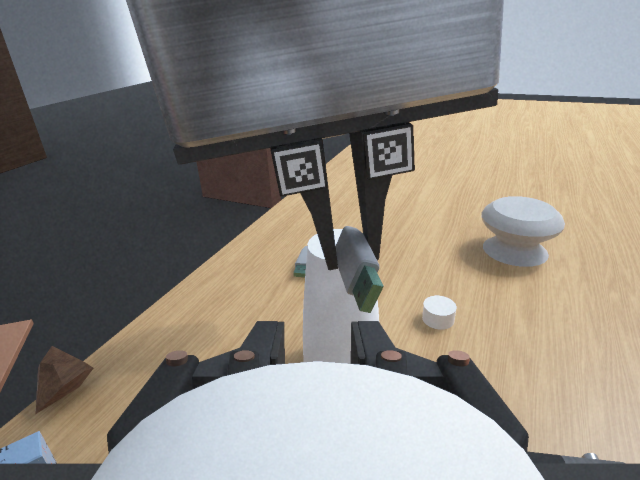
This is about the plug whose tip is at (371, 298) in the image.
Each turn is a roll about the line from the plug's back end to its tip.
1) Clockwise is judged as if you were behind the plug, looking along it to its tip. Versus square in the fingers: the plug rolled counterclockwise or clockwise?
counterclockwise
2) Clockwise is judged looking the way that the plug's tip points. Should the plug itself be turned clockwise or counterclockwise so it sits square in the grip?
clockwise
